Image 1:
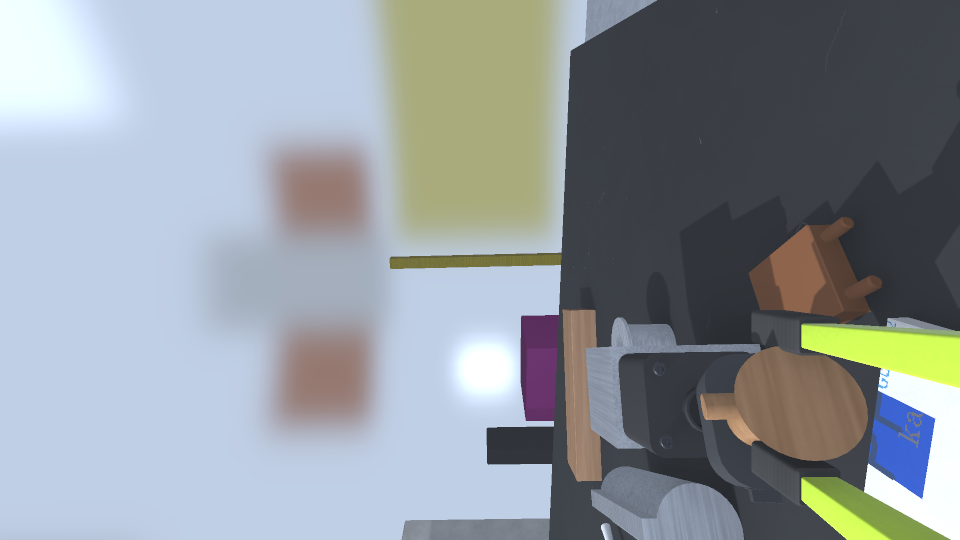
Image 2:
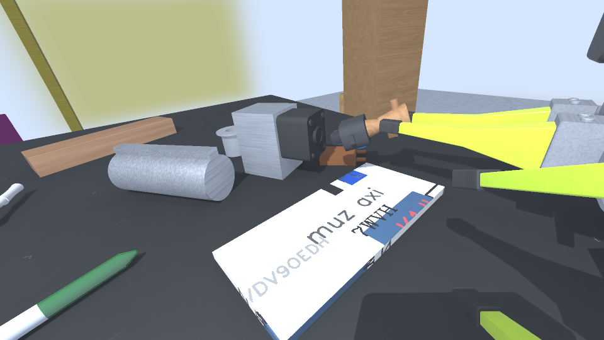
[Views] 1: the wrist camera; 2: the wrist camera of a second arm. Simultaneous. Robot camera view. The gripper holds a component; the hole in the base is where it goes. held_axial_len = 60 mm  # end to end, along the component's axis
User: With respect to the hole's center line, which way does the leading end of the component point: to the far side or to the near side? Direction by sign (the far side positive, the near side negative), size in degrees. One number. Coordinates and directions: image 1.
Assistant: 20
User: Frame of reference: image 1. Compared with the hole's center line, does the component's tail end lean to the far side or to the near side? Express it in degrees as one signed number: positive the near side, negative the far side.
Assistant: 20
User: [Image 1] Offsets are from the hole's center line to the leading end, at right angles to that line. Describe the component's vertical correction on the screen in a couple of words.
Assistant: Move it up
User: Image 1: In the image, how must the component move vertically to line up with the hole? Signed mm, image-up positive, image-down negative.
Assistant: +3.4 mm
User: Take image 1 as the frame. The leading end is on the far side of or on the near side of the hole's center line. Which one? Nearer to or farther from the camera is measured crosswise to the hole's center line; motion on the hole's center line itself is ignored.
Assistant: Far side
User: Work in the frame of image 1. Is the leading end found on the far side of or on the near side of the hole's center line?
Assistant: Far side
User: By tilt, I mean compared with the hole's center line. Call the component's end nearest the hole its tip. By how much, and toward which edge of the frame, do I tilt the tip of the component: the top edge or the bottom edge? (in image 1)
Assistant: 8° toward the top edge
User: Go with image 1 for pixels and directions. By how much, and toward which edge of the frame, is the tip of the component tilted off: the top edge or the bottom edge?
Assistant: 8° toward the bottom edge
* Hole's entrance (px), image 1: (708, 409)
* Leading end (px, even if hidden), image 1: (734, 428)
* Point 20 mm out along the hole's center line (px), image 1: (742, 418)
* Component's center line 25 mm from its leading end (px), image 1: (753, 419)
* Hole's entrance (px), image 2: (319, 135)
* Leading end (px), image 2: (331, 139)
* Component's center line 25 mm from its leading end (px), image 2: (361, 130)
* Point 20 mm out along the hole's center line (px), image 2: (340, 137)
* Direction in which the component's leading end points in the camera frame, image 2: [-0.90, 0.23, 0.38]
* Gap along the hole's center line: 13.4 mm
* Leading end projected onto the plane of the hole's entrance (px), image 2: (317, 138)
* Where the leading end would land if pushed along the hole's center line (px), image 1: (712, 421)
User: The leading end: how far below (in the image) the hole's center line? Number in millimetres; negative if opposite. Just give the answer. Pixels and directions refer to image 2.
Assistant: 2.2
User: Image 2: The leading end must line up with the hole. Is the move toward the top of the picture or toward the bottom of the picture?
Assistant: Up
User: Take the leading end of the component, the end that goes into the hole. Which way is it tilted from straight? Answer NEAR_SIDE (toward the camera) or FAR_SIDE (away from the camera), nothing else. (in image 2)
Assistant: NEAR_SIDE
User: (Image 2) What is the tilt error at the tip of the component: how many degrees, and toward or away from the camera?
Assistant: 7° toward the camera
